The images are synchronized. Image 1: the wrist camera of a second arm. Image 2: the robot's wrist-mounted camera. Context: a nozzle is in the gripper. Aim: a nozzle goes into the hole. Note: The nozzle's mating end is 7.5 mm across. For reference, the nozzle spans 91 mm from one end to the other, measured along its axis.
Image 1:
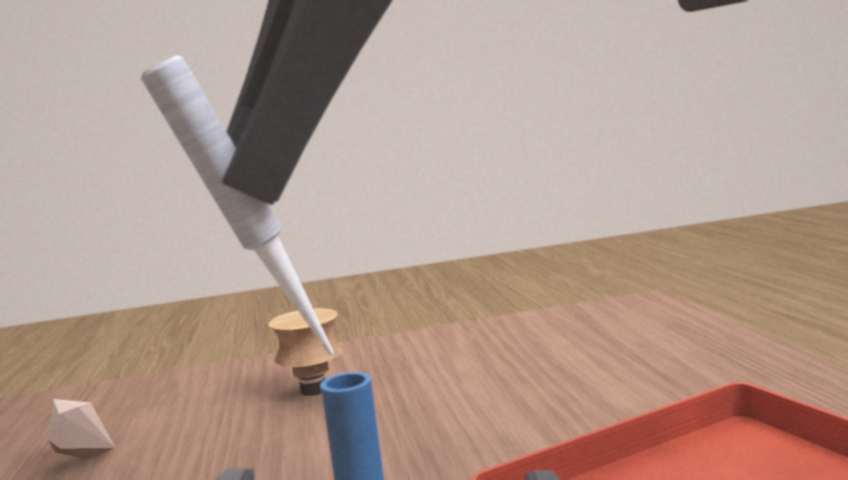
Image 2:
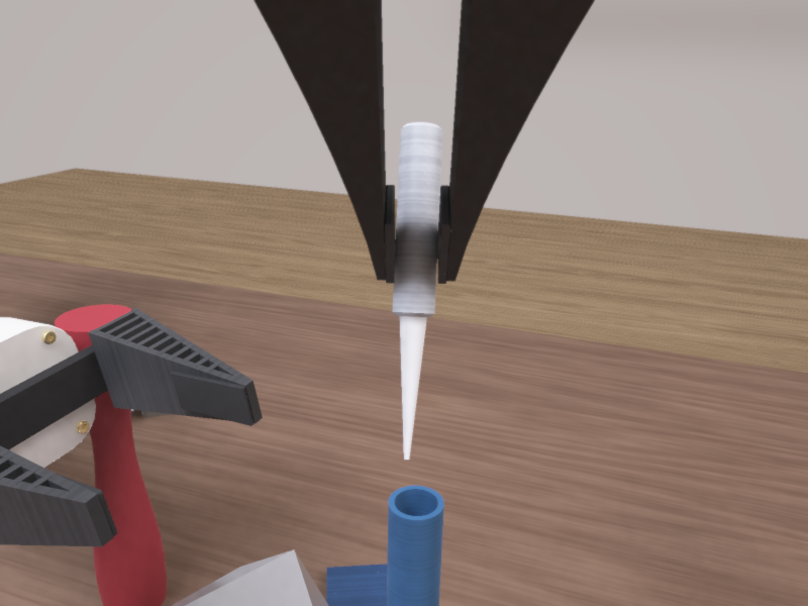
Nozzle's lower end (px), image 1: (331, 353)
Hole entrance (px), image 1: (345, 381)
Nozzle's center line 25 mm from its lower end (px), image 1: (289, 282)
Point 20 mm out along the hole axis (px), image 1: (337, 317)
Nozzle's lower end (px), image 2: (406, 459)
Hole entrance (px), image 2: (416, 502)
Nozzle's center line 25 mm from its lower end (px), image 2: (410, 367)
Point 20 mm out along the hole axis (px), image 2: (418, 438)
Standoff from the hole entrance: 10.7 mm
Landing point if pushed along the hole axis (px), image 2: (405, 492)
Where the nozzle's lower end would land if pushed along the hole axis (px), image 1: (336, 388)
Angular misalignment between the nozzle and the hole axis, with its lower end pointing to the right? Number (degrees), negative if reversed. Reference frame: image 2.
-1
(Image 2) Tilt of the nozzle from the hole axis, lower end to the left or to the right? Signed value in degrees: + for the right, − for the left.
-1
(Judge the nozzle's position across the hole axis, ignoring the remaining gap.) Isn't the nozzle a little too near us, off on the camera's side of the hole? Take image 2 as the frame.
No
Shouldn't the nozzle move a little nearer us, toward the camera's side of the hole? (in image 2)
Yes
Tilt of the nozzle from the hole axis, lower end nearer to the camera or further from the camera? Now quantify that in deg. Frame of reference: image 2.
Nearer, 22°
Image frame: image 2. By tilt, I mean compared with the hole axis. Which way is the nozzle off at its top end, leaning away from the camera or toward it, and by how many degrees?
Away from the camera, 22°
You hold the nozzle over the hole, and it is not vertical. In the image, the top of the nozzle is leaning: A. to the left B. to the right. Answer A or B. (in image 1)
A
